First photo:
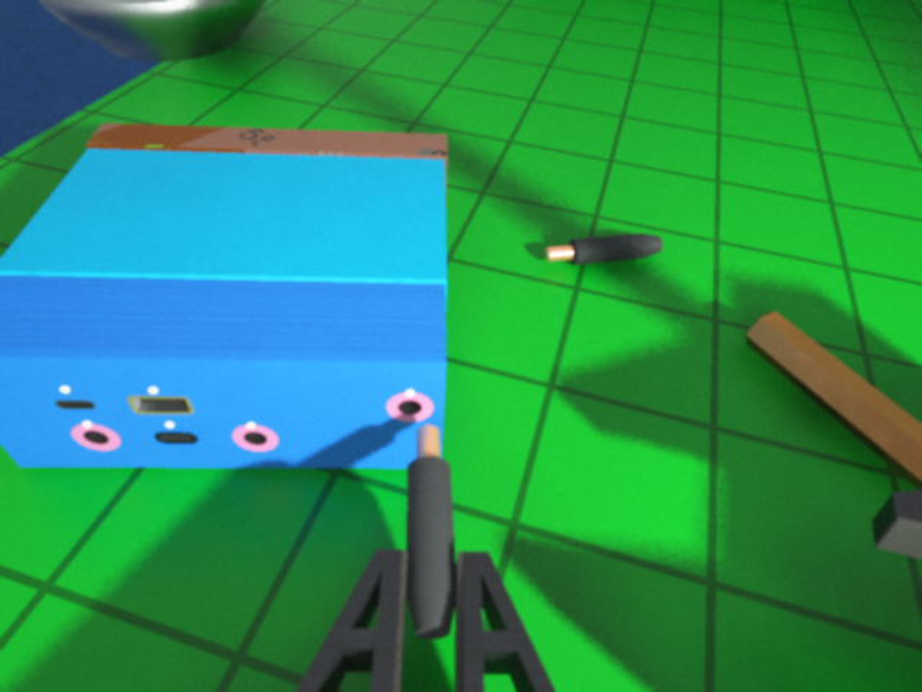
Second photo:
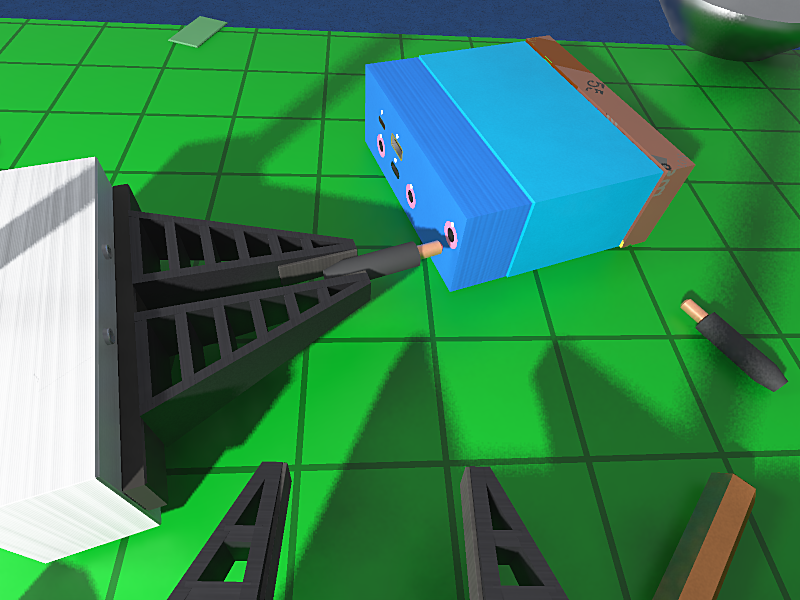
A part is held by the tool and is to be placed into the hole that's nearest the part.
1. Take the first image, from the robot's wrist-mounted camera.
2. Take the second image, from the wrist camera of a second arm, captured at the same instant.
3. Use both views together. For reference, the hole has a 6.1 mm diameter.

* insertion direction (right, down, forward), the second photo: [0.93, -0.26, 0.27]
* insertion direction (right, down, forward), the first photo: [-0.03, -0.72, 0.70]

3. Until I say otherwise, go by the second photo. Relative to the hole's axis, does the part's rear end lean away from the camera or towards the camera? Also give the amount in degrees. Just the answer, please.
1° towards
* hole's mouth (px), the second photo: (450, 235)
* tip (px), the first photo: (427, 429)

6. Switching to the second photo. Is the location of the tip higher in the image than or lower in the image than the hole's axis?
lower

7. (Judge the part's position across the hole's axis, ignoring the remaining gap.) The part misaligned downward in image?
Yes

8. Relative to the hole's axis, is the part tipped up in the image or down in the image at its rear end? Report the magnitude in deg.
1° down

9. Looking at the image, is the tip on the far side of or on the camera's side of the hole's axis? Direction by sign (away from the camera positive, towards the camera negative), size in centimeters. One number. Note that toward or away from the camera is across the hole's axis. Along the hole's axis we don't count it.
-0.3

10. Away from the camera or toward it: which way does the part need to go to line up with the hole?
away
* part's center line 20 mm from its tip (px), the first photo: (429, 504)
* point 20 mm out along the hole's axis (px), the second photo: (404, 246)
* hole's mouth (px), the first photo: (410, 407)
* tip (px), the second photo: (440, 246)
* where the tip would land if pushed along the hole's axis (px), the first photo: (427, 408)
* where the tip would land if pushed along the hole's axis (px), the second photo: (455, 242)
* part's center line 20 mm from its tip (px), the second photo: (393, 259)
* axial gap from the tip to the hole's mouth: 0.6 cm
